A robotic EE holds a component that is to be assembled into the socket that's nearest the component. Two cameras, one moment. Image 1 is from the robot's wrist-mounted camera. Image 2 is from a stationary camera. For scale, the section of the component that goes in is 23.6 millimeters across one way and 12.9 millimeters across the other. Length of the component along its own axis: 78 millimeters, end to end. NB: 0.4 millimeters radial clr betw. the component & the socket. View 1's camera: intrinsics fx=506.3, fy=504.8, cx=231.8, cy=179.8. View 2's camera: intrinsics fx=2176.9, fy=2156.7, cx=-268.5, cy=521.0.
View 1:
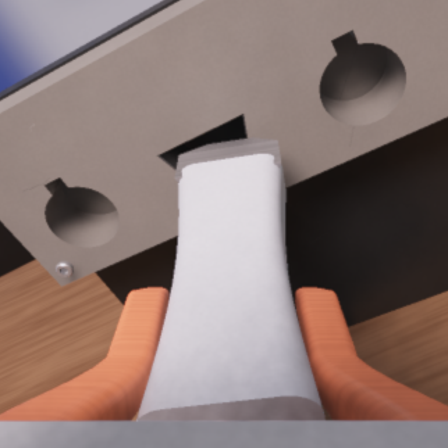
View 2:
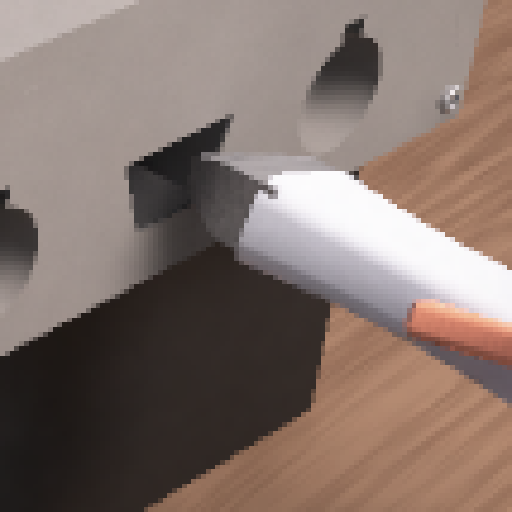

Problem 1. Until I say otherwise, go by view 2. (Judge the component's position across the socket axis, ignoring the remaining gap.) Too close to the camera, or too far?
Too far.
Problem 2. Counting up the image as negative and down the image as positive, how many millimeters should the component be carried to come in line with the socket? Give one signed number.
+3.2 mm
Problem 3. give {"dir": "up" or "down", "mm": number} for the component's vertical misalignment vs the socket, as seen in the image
{"dir": "up", "mm": 3.2}
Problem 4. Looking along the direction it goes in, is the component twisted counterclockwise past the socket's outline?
No.
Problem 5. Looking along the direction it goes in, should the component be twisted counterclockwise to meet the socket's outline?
Yes.
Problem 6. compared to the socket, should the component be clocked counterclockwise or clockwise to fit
counterclockwise
